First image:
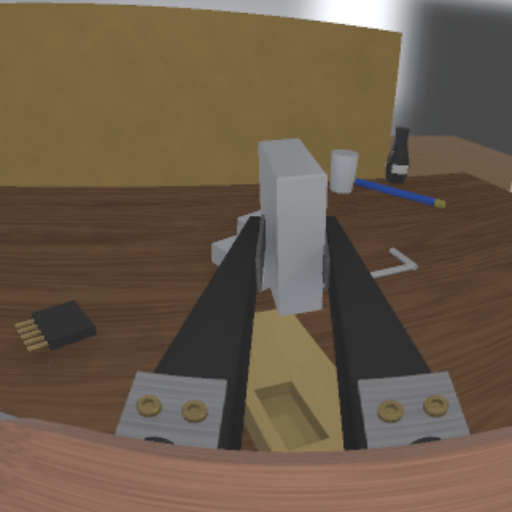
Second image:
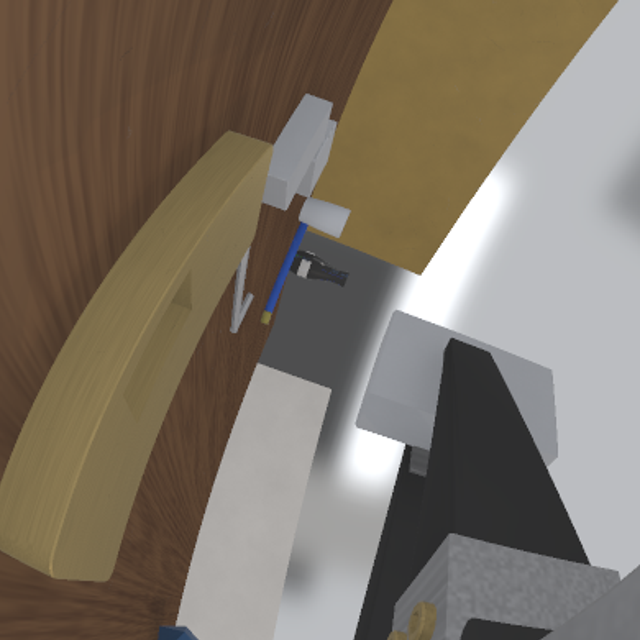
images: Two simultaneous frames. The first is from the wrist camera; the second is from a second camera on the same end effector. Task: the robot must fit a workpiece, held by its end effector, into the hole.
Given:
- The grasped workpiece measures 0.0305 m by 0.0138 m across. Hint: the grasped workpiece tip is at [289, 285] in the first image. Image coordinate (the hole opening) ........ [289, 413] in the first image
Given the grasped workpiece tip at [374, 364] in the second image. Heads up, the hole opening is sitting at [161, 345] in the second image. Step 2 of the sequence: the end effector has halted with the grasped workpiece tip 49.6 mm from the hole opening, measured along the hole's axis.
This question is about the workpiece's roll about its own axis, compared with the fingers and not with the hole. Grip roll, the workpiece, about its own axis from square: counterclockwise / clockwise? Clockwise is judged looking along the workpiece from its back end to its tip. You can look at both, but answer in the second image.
counterclockwise

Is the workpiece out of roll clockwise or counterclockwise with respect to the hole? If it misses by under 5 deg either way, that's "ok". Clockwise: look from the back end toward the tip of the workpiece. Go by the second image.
clockwise

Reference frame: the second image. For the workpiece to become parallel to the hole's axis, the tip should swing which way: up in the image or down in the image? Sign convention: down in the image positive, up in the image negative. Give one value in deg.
-0.2

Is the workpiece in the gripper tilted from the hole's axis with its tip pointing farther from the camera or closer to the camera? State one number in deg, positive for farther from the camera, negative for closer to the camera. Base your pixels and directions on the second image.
8.3

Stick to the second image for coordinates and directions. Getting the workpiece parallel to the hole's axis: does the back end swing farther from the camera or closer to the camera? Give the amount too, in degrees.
8.3 deg farther

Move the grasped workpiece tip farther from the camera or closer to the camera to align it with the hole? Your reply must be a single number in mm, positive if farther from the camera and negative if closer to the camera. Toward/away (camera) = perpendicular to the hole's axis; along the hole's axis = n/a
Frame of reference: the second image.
-10.6

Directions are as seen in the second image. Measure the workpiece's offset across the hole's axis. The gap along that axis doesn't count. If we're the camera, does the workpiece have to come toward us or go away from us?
toward us
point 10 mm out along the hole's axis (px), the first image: [292, 396]
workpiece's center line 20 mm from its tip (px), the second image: [448, 390]
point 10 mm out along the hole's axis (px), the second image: [200, 360]
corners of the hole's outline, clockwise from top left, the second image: [190, 268], [191, 309], [137, 424], [122, 394]
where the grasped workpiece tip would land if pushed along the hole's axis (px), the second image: [191, 297]
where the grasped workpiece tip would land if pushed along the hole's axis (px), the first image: [279, 384]

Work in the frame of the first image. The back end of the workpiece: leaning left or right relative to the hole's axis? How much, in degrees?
4.5 deg left

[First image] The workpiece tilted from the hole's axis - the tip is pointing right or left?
right
